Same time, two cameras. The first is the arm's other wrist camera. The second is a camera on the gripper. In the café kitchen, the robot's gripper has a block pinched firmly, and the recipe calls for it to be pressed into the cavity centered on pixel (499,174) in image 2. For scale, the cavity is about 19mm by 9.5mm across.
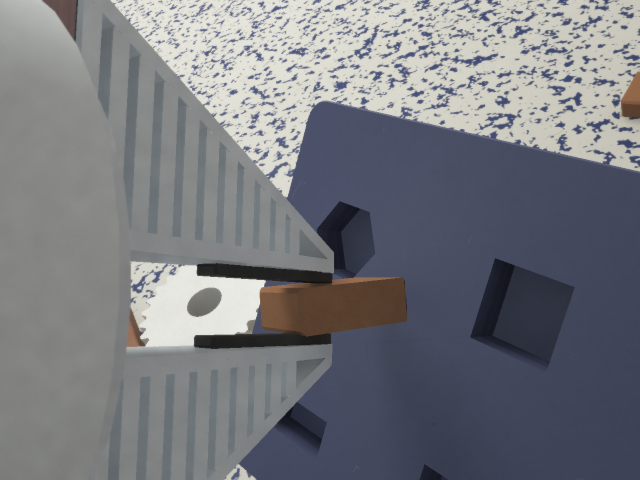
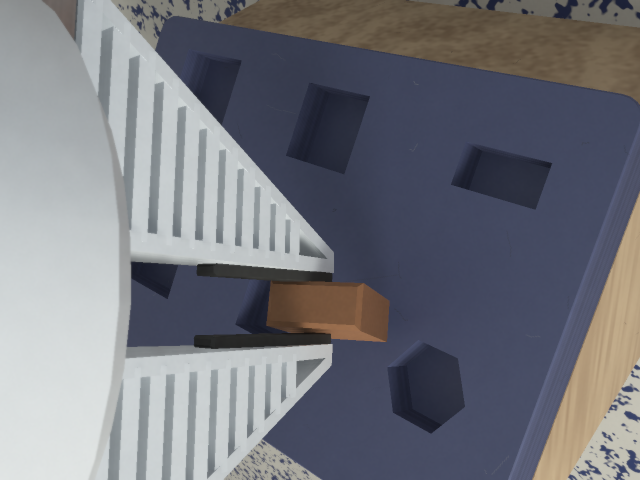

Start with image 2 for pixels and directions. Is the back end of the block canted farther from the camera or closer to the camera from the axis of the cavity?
closer

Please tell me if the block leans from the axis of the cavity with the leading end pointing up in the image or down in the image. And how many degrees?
down, 10 degrees

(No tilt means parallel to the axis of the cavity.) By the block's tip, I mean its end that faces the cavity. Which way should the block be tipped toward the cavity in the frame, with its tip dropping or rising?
rising

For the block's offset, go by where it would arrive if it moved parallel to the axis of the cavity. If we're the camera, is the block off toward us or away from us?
away from us

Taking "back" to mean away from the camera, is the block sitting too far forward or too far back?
too far back

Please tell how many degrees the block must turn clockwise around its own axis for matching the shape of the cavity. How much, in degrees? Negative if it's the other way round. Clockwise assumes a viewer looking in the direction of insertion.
20

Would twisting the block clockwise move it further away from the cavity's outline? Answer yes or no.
No

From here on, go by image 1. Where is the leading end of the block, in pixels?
[382, 297]

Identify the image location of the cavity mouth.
[294, 421]

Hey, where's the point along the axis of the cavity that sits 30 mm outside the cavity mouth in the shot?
[193, 440]

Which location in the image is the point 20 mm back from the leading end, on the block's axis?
[297, 308]

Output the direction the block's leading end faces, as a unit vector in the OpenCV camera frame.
[0.87, -0.06, 0.50]

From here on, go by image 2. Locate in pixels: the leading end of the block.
[347, 319]

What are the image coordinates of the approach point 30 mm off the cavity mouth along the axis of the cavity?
[432, 139]

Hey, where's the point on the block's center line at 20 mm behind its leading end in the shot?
[319, 307]

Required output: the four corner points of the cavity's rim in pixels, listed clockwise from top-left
[465, 141], [552, 163], [535, 209], [450, 184]

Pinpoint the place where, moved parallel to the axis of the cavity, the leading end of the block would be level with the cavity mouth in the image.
[362, 320]

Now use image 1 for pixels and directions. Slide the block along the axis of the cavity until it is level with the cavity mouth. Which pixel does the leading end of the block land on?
[399, 298]
